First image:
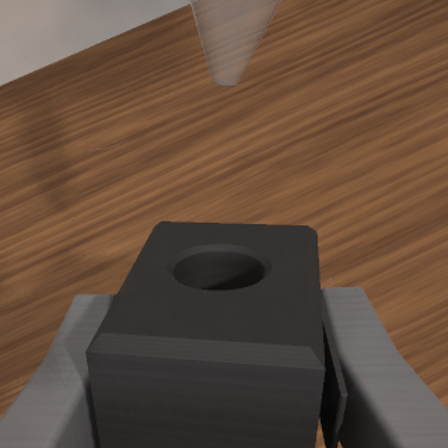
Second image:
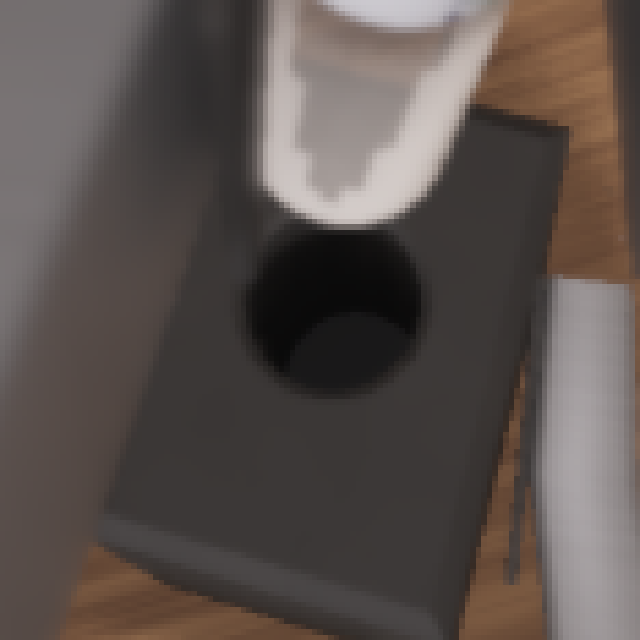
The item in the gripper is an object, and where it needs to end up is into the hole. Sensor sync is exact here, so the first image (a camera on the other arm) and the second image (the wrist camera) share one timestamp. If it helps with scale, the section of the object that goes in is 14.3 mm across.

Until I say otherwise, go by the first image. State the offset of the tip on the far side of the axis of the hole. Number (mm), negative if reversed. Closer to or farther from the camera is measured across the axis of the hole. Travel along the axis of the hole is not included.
4.5
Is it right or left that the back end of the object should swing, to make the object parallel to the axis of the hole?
Left
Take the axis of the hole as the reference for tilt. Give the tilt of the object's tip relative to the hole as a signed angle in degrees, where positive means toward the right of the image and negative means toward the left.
-6°
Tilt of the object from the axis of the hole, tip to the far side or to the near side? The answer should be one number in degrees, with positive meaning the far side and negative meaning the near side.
-2
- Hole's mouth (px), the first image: (218, 265)
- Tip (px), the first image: (224, 83)
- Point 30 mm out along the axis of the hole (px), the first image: (219, 59)
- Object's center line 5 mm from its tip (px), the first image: (229, 44)
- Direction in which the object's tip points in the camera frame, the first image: [-0.07, 0.85, 0.52]
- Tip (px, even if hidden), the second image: (334, 169)
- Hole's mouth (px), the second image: (332, 296)
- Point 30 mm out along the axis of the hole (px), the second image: (310, 217)
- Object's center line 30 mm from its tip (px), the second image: (366, 42)
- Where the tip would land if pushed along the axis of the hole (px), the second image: (349, 244)
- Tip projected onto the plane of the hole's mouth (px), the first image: (223, 253)
